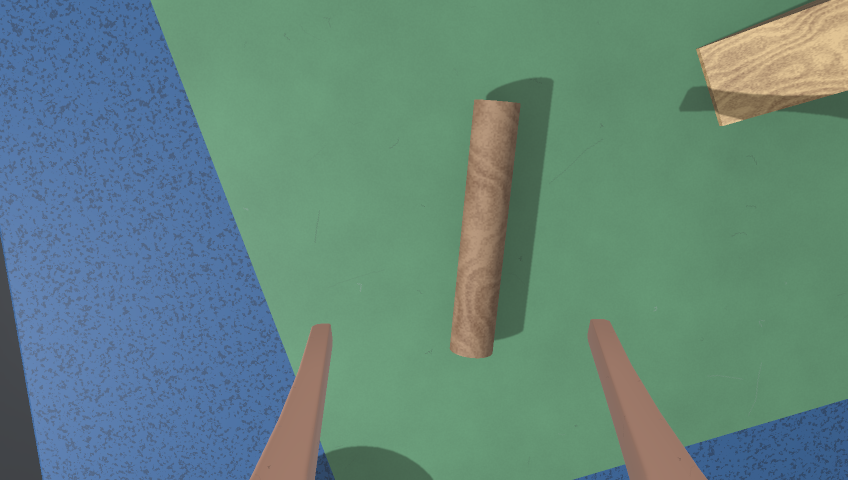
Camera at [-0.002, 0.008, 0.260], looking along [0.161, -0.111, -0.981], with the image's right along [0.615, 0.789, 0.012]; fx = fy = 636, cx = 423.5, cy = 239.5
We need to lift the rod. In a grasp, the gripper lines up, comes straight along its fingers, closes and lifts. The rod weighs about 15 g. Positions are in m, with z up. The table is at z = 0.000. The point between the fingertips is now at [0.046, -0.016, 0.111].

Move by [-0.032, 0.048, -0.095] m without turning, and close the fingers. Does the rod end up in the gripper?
No.

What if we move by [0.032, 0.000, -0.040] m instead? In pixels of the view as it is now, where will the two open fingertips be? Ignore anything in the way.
[412, 364] and [612, 360]

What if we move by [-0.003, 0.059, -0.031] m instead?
[501, 165] and [724, 162]

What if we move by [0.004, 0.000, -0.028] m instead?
[352, 309] and [570, 305]

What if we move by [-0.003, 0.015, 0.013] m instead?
[366, 301] and [650, 296]
